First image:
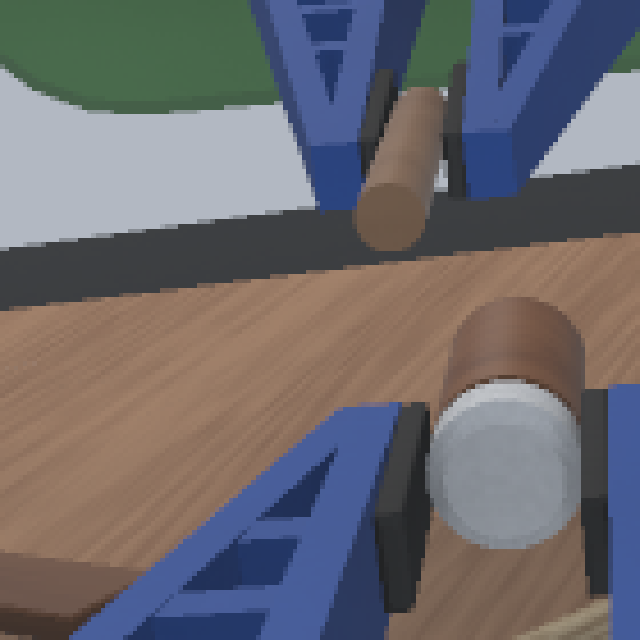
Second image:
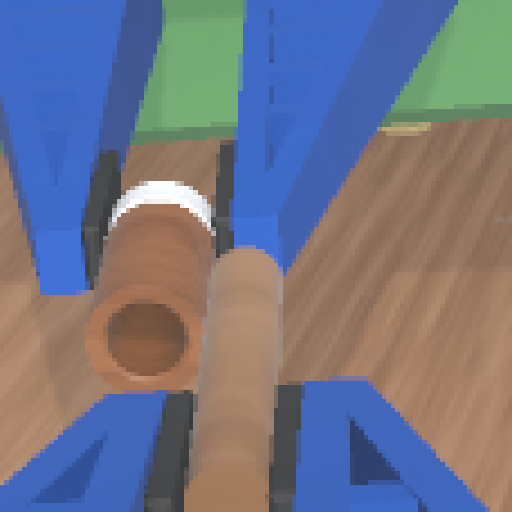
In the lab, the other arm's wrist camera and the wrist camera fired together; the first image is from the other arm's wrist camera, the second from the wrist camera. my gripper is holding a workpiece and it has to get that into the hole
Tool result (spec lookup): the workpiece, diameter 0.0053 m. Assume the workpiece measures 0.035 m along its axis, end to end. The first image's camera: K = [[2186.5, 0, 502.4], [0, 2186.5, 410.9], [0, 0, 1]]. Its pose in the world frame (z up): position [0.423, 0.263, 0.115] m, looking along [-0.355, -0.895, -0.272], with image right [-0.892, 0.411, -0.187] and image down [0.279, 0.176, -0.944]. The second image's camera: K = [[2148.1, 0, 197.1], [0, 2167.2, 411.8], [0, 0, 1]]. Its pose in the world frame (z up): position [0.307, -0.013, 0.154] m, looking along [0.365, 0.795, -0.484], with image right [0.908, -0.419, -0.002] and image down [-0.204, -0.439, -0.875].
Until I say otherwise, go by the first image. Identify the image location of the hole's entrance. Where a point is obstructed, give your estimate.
(517, 362)

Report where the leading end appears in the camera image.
(389, 218)

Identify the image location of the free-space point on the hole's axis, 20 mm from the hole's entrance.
(525, 286)

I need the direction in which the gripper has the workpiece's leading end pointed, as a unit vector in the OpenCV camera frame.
[-0.04, 0.35, -0.94]

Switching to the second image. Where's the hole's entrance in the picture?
(145, 342)

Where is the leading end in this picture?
(246, 281)

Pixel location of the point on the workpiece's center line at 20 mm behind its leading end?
(237, 397)

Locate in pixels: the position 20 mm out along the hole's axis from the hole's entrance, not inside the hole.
(126, 462)

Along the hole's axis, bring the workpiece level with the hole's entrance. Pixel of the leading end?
(249, 229)

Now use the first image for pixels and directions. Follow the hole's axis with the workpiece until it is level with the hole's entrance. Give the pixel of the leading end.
(377, 252)

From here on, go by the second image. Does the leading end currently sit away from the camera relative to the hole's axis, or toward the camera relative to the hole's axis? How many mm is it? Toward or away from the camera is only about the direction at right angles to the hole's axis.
Toward, 10.4 mm

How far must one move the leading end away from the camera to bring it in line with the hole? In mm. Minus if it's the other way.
10.4

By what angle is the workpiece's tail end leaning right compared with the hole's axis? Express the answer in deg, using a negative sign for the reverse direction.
0

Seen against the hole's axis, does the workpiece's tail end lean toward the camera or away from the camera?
Toward
